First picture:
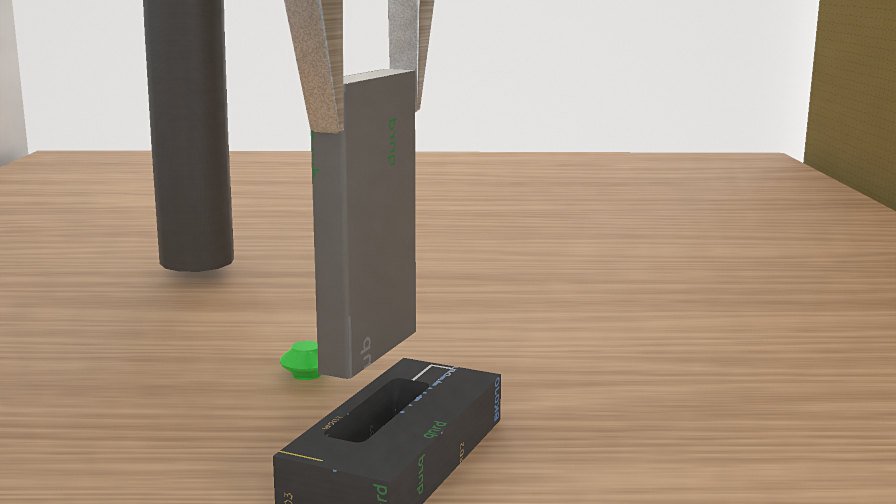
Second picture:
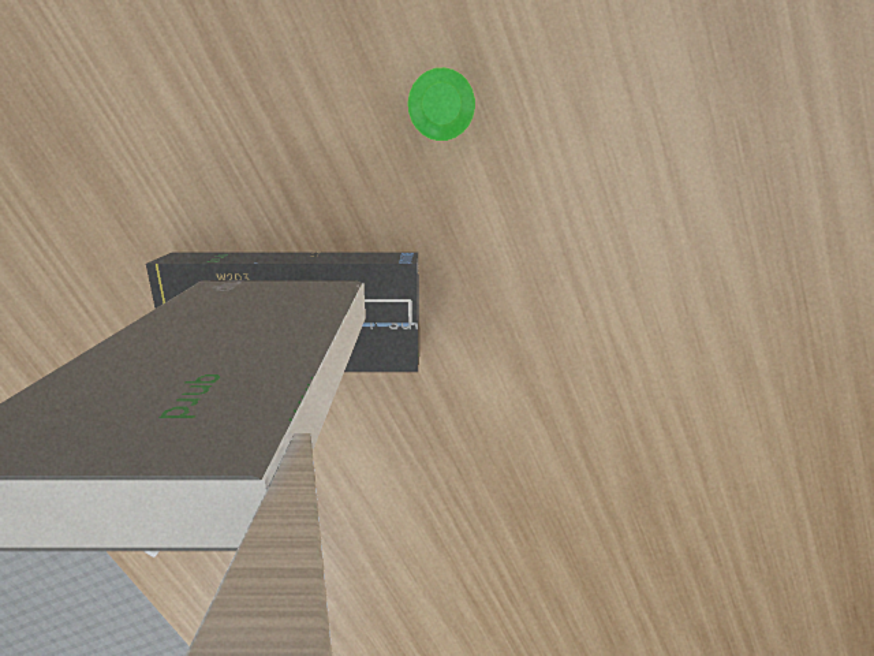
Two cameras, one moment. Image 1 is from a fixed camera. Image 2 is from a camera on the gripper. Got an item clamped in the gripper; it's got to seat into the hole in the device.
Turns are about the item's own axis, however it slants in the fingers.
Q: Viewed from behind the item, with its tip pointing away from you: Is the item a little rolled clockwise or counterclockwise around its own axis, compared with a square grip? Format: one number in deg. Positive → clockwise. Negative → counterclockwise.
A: 0
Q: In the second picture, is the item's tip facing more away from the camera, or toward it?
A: away
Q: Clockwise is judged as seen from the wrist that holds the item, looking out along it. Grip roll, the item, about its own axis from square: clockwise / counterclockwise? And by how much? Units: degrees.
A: 0°
